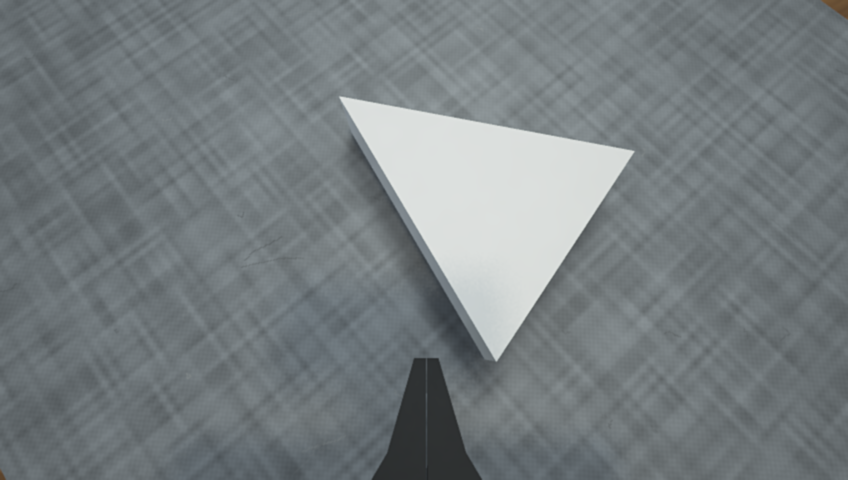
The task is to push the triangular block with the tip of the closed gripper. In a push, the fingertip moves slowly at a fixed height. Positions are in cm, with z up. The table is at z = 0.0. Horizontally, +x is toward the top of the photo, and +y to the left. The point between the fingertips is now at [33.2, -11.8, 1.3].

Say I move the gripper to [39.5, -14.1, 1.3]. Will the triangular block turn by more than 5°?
Yes

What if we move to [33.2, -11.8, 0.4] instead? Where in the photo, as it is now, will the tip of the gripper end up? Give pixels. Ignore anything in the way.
[426, 378]
